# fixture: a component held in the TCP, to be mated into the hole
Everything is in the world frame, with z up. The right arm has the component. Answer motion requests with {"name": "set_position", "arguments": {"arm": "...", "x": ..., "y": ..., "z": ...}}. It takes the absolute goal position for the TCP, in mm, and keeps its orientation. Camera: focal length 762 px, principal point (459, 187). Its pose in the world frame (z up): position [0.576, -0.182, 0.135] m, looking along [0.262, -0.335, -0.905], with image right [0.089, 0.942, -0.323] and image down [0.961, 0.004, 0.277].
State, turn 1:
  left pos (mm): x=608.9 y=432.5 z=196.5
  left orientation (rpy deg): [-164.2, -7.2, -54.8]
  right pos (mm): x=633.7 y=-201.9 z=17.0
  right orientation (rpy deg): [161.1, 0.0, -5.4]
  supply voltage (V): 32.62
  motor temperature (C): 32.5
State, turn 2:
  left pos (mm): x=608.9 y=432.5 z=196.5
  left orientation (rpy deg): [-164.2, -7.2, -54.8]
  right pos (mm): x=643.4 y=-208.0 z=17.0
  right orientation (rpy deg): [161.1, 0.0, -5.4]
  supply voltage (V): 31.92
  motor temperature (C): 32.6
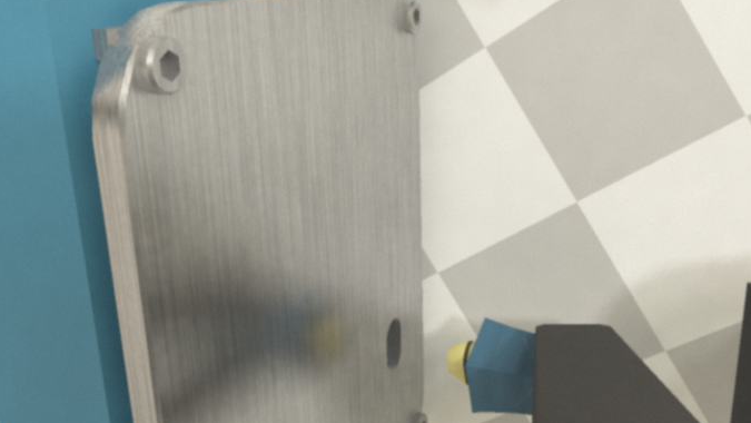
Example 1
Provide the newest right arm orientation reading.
[161.1, 0.0, -5.4]
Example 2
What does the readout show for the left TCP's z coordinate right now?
196.5
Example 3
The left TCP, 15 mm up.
{"name": "set_position", "arguments": {"arm": "left", "x": 608.9, "y": 432.5, "z": 211.5}}
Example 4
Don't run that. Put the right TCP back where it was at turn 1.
{"name": "set_position", "arguments": {"arm": "right", "x": 633.7, "y": -201.9, "z": 17.0}}
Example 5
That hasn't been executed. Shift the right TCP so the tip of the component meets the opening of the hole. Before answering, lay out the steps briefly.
Now at x=643.4 y=-208.0 z=17.0
Move by x=-2.5 y=-10.6 z=0.7
x: 643.4 - 2.5 = 640.9
y: -208.0 - 10.6 = -218.6
z: 17.0 + 0.7 = 17.7
=> {"name": "set_position", "arguments": {"arm": "right", "x": 640.9, "y": -218.6, "z": 17.7}}
